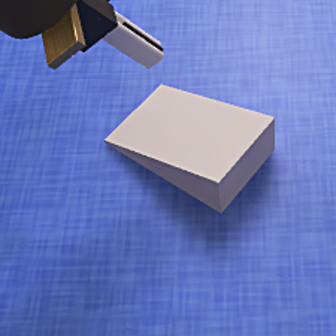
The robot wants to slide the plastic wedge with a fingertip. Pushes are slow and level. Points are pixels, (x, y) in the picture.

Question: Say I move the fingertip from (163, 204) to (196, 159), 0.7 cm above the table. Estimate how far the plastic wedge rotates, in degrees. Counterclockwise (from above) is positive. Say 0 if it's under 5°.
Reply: 0

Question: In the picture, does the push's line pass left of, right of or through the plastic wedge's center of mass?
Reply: Through it

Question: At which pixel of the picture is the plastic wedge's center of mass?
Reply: (204, 145)

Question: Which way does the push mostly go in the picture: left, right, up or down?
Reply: up
